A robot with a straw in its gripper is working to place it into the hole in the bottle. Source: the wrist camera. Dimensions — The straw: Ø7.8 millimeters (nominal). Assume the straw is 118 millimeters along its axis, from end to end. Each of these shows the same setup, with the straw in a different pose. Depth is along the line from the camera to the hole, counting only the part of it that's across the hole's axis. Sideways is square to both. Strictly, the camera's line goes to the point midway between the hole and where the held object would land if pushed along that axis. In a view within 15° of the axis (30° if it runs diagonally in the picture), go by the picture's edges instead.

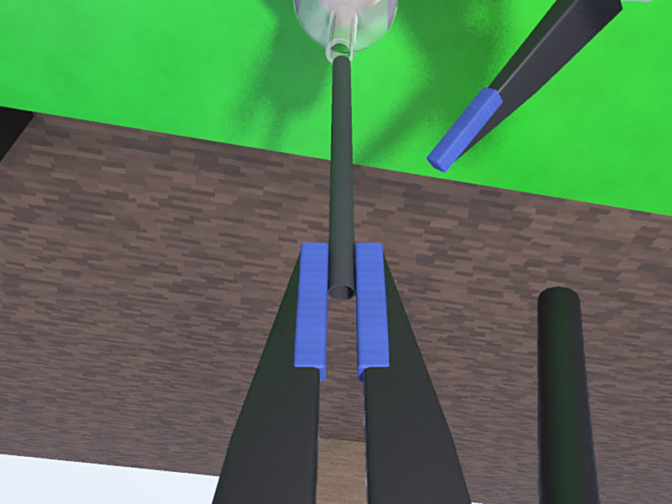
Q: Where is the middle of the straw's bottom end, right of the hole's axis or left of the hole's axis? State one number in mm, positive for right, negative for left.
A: 1.2

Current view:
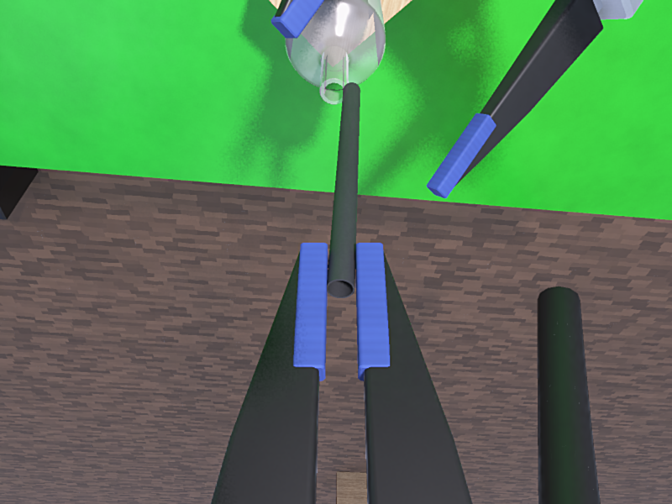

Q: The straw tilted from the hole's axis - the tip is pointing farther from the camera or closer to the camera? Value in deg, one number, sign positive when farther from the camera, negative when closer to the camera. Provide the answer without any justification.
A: 3.7

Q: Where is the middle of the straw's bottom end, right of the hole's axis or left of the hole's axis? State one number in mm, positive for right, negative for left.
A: 7.9

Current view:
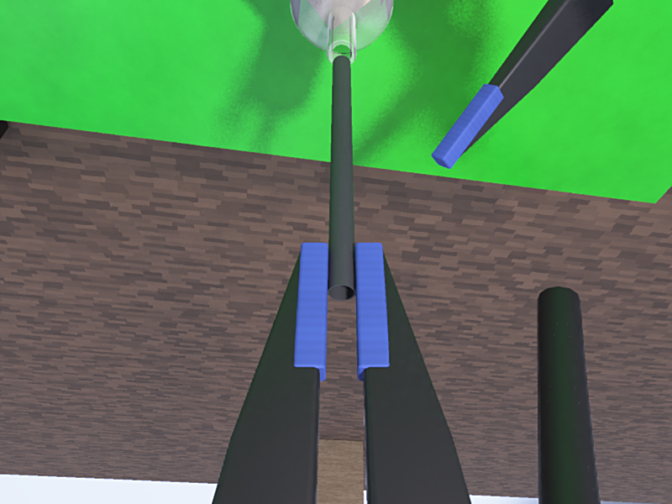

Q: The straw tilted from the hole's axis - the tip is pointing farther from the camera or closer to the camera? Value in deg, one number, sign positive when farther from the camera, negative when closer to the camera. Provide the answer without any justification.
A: 0.0

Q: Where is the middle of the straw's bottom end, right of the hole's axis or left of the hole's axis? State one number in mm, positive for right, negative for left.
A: 0.0

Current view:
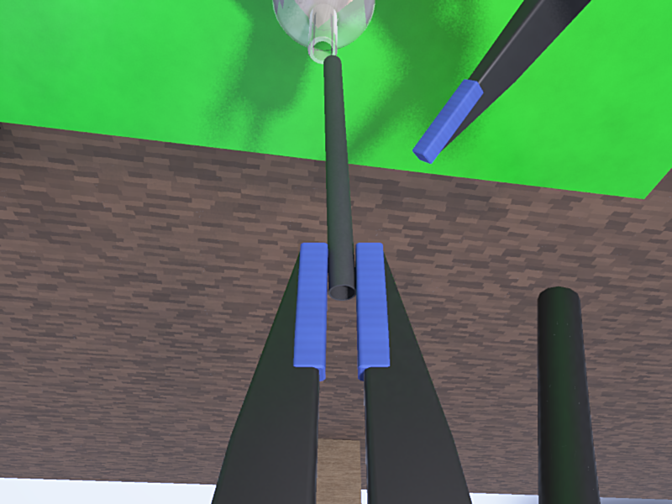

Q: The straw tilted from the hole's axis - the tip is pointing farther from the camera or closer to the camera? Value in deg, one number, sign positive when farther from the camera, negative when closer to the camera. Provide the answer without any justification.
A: 0.0

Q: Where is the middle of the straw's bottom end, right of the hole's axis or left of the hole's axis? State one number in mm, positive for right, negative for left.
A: 4.3

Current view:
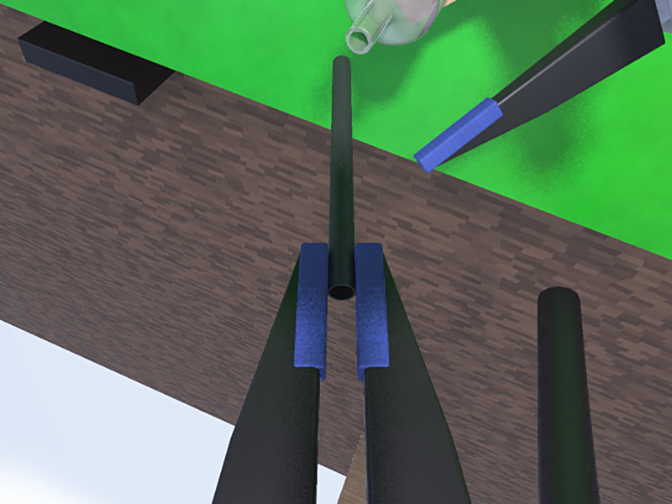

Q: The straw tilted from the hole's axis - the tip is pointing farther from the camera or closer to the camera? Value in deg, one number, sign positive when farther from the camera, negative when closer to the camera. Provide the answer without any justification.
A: 11.5

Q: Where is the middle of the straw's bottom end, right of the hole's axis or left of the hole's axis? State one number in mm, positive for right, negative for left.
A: -0.4

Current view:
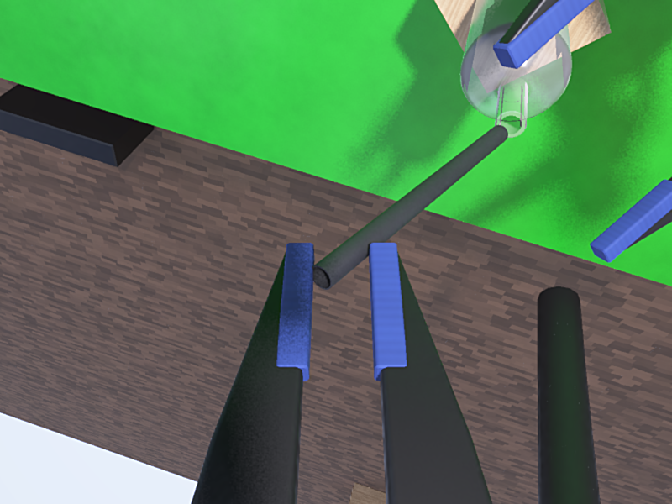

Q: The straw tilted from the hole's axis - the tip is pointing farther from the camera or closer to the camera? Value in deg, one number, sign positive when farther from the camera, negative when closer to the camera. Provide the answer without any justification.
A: 10.8

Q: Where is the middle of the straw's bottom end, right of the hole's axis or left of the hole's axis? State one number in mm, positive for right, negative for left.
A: -4.2

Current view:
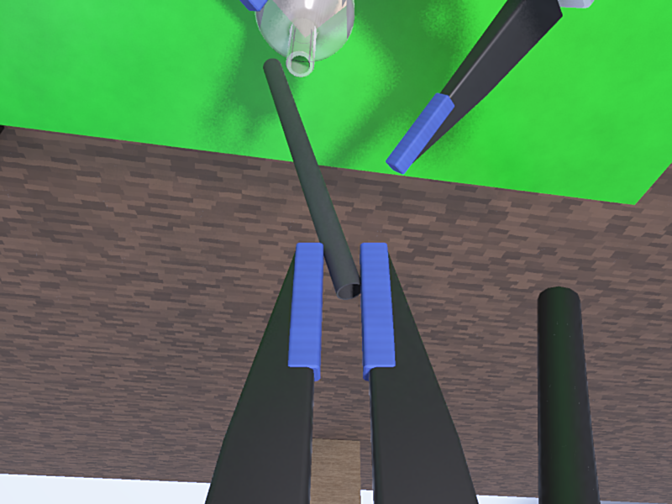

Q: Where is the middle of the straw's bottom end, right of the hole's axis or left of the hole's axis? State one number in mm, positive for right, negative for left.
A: -11.8

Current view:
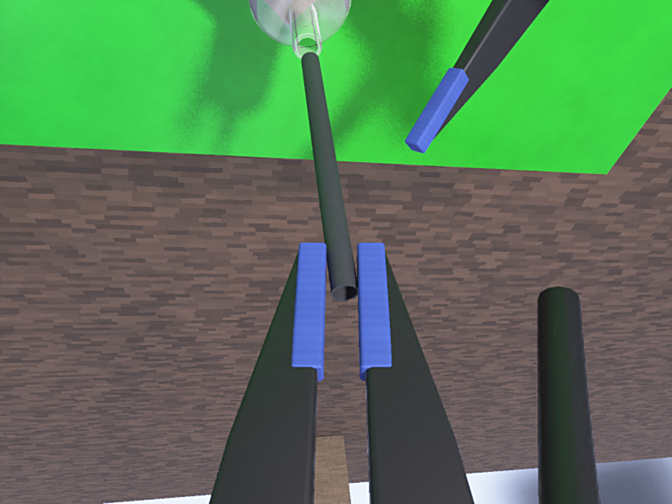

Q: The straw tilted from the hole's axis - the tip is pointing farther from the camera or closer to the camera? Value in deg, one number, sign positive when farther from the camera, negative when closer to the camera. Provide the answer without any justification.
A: -0.6

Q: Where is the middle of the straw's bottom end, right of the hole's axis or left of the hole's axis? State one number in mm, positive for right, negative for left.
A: 0.3
